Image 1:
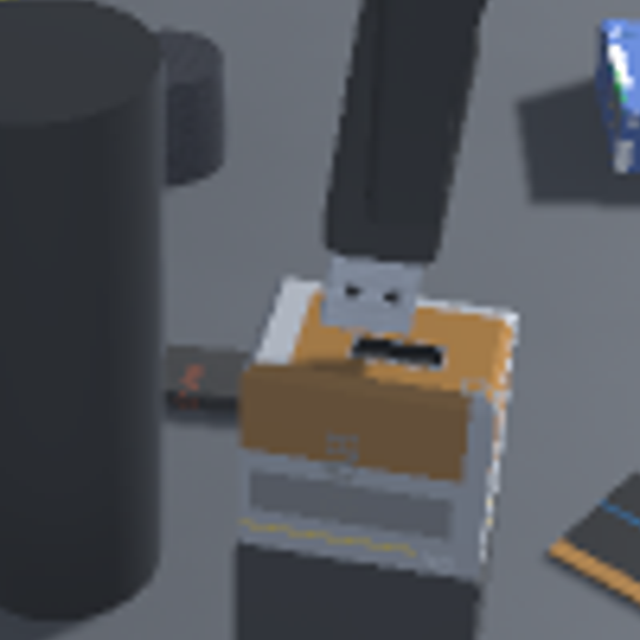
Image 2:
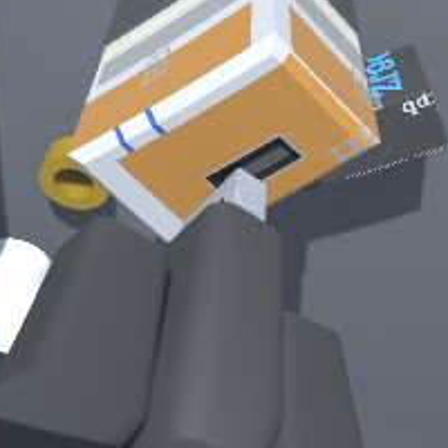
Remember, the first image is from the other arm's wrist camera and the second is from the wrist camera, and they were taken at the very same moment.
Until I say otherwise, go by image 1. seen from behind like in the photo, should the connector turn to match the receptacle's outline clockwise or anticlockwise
clockwise
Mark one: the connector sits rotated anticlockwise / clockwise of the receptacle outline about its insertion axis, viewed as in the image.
anticlockwise
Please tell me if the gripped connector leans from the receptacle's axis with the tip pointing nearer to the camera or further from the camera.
Nearer
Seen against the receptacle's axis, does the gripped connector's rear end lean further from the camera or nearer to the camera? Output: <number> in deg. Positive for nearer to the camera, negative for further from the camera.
-9
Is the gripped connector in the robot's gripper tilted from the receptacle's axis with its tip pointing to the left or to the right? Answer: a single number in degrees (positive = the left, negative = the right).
6
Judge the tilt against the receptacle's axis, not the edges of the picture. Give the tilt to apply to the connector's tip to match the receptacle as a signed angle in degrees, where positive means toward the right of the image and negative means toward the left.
+6°
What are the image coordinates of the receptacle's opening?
[397, 352]
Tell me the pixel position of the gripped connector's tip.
[364, 323]
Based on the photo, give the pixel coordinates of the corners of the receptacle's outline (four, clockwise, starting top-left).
[356, 335], [445, 348], [440, 369], [350, 356]
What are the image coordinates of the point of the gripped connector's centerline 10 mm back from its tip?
[376, 257]
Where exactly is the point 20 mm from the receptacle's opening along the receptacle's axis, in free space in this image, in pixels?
[407, 230]
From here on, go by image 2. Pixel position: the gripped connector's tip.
[224, 204]
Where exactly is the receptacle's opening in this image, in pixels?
[253, 168]
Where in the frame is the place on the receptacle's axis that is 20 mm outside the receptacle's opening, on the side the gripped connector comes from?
[252, 272]
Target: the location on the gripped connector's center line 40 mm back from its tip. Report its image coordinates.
[190, 416]
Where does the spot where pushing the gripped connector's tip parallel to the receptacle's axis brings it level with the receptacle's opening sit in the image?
[225, 185]
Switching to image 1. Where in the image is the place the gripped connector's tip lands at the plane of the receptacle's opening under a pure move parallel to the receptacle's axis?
[362, 348]
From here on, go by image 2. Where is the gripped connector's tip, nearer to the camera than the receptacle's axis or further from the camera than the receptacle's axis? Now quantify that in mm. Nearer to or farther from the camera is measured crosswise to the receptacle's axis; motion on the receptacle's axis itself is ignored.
Further, 3 mm
